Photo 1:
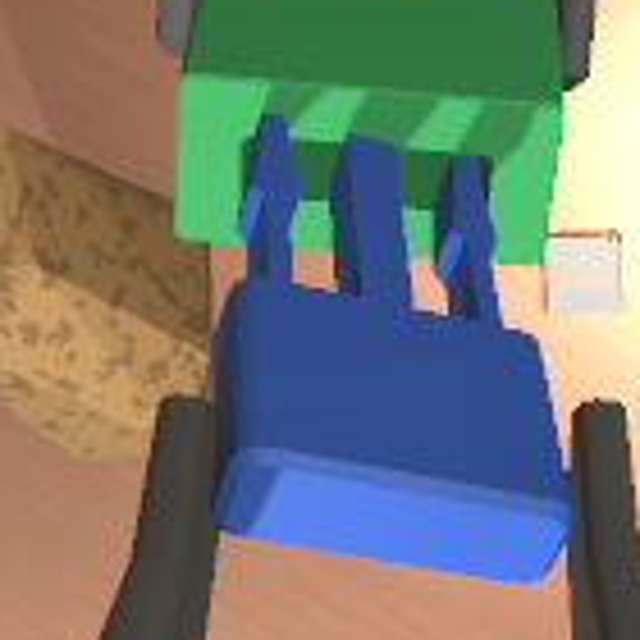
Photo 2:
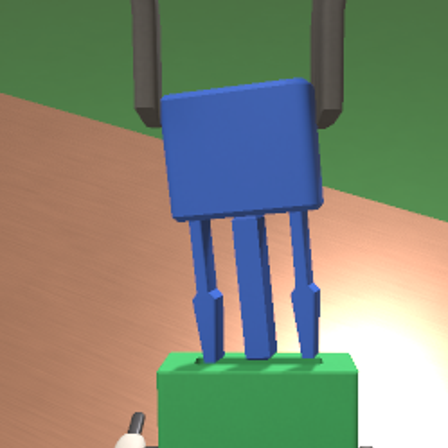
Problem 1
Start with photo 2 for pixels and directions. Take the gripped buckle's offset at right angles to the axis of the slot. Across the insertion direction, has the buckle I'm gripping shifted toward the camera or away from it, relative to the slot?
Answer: It has shifted toward the camera.

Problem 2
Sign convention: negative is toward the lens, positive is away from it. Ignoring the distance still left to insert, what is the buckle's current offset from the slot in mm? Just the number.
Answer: -2

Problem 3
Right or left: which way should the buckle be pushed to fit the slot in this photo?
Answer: It should be pushed to the left.

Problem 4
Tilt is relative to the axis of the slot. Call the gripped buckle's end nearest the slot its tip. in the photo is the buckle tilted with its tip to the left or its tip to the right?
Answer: right

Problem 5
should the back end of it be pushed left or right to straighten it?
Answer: right
